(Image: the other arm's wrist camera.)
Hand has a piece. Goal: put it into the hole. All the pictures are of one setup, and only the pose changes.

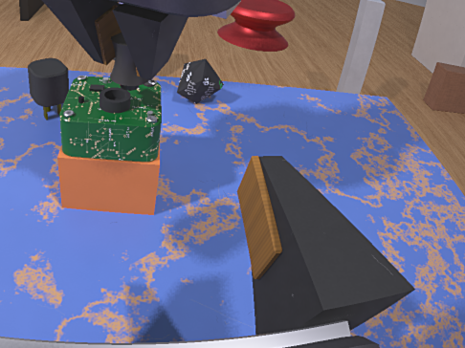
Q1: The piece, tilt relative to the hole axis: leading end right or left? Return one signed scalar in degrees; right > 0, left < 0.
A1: 0
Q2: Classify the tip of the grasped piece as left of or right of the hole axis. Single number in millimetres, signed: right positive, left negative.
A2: 8
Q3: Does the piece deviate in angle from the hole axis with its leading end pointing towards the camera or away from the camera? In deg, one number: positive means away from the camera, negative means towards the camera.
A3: -1
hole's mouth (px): x=115, y=94

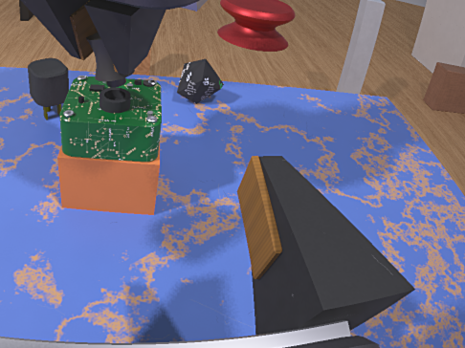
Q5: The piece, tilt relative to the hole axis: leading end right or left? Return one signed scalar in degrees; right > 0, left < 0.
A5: 12
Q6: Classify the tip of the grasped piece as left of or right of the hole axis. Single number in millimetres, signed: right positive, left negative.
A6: 1
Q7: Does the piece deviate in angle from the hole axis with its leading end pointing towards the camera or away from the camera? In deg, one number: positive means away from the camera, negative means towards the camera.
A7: -8
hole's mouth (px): x=115, y=94

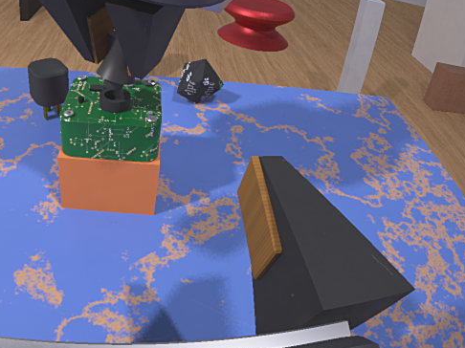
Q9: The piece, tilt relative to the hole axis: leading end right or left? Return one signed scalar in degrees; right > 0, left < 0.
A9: -15
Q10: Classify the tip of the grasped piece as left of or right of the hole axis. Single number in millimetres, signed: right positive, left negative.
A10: -2
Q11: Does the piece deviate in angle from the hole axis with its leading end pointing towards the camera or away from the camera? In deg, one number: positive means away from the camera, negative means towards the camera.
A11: -10
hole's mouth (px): x=115, y=94

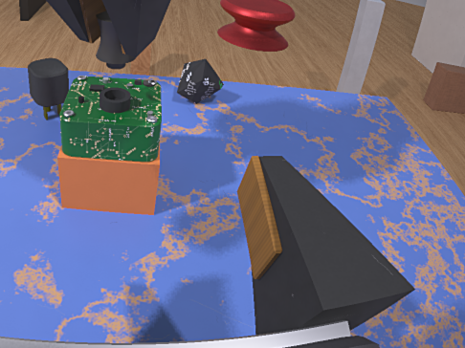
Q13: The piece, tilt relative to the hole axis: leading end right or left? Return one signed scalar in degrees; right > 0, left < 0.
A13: 0
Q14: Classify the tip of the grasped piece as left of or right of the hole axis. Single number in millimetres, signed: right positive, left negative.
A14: 0
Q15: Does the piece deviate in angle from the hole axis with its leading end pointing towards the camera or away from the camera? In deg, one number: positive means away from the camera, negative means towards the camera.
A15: 0
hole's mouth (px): x=115, y=94

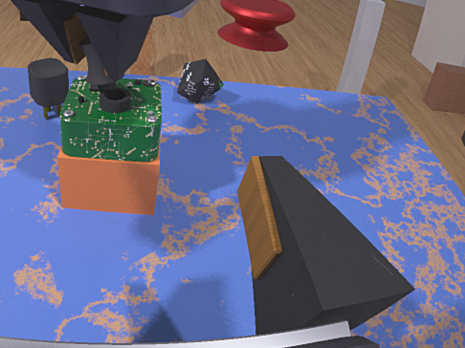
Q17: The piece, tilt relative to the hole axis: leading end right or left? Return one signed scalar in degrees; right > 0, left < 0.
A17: 11
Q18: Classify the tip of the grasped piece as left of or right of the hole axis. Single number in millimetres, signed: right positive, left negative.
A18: -4
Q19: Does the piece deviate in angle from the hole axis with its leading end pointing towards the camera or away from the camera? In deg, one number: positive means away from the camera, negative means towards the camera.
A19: -7
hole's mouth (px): x=115, y=94

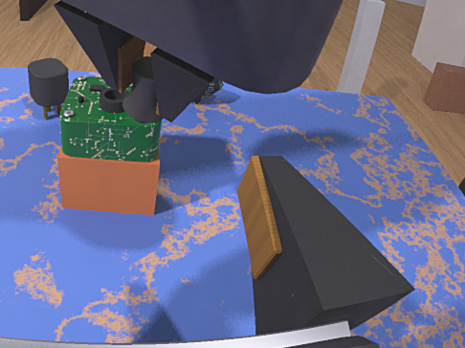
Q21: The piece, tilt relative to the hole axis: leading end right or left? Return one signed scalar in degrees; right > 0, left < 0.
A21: -9
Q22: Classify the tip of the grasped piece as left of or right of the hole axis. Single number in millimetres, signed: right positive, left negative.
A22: 15
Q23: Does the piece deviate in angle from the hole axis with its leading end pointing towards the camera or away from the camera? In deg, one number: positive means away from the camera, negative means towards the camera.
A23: 6
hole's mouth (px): x=115, y=94

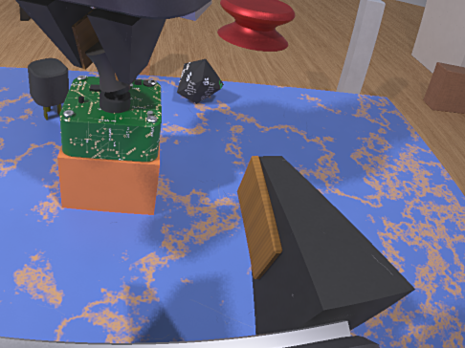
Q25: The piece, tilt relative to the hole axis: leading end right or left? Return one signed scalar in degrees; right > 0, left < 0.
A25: 21
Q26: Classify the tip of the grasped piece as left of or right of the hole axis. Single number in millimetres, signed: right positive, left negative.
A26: 4
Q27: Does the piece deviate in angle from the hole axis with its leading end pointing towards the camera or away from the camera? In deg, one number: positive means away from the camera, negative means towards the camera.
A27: -2
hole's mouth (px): x=115, y=94

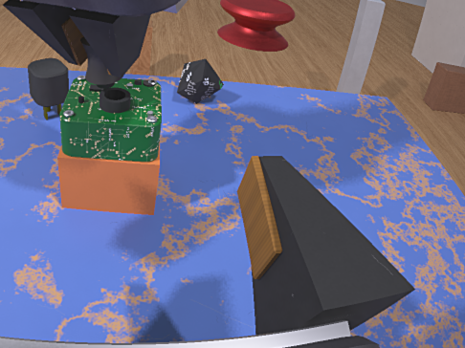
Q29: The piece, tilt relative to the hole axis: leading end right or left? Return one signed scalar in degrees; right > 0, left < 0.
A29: 6
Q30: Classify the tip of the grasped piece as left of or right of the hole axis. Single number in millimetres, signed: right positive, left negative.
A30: -5
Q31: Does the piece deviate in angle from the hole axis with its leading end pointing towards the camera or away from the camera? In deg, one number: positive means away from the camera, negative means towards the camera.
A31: 2
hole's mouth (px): x=115, y=94
